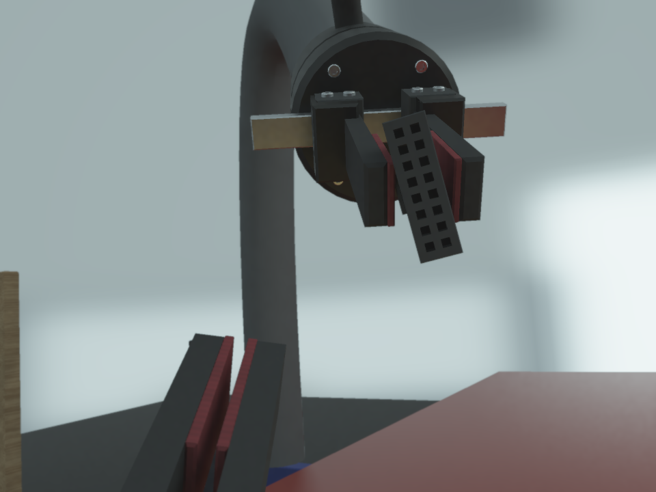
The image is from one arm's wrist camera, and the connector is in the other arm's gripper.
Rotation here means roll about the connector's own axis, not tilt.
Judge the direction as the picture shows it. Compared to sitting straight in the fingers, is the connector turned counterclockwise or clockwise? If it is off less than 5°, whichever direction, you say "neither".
counterclockwise
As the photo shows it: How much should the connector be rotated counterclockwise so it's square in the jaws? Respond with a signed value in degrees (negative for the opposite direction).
-13
